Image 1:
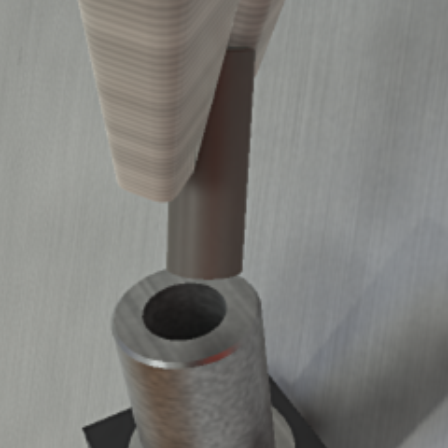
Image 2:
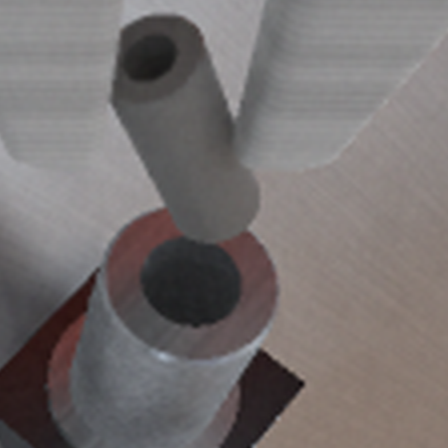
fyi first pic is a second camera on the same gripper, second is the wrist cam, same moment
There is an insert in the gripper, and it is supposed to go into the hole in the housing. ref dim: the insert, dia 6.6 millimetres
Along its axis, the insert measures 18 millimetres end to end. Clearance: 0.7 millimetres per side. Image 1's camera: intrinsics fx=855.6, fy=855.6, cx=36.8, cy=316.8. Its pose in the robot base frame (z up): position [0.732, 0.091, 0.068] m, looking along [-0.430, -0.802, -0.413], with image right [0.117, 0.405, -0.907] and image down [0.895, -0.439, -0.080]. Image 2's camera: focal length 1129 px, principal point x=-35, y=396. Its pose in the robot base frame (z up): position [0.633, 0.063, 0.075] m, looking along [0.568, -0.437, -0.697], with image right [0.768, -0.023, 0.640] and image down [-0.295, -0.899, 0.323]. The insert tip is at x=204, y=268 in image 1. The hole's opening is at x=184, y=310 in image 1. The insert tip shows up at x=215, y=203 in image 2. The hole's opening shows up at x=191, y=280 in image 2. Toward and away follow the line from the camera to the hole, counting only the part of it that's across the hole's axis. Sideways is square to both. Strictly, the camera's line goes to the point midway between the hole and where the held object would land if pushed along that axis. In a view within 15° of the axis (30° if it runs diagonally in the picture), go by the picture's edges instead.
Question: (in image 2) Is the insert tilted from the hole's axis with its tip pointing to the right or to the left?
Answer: Right
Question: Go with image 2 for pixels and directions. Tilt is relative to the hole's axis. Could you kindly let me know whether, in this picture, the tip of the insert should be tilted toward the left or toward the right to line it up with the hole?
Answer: The tip should be tilted toward the left.
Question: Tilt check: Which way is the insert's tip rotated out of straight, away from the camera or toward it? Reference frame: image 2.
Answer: The tip is rotated 12° away from the camera.
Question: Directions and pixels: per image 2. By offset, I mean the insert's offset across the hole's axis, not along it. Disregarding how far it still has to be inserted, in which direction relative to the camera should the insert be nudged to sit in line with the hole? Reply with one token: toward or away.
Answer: toward
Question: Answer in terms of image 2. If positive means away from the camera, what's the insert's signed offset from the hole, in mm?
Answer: +3 mm
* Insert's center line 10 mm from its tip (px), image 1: x=209, y=153
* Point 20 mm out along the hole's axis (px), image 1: x=150, y=127
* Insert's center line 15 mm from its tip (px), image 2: x=164, y=89
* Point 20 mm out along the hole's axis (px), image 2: x=261, y=129
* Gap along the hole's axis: 6 mm
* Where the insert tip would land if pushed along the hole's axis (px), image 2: x=196, y=246
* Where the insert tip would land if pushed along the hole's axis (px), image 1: x=212, y=321
